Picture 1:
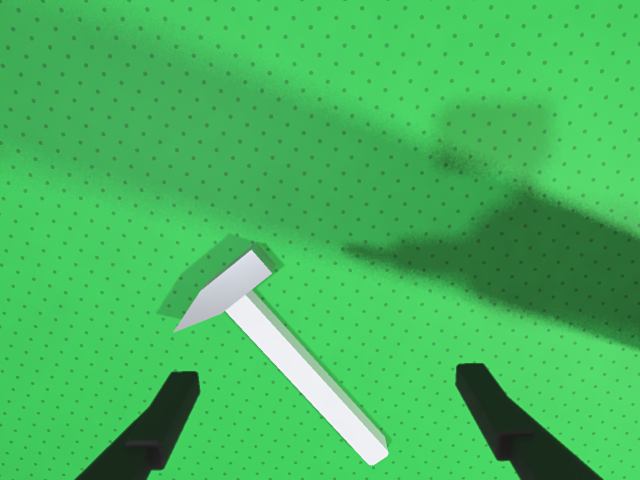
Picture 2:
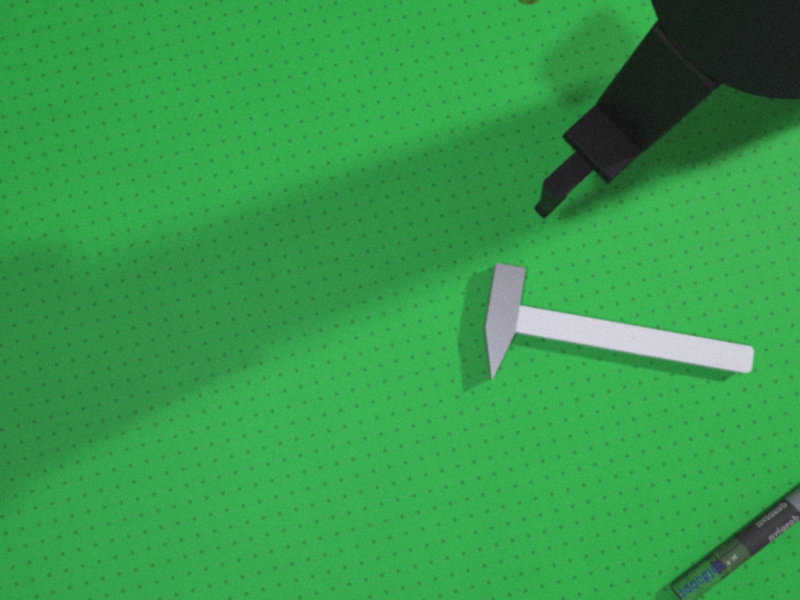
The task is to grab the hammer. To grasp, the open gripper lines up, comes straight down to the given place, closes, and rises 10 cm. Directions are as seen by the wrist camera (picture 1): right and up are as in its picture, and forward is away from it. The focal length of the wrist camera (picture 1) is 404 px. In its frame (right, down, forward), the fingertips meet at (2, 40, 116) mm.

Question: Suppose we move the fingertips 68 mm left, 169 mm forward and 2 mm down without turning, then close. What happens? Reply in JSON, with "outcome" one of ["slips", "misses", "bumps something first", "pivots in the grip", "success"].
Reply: {"outcome": "success"}

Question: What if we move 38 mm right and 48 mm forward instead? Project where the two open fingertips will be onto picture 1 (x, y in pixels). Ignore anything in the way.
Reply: (327, 340) and (507, 335)

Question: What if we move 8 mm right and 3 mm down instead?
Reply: (227, 392) and (482, 385)
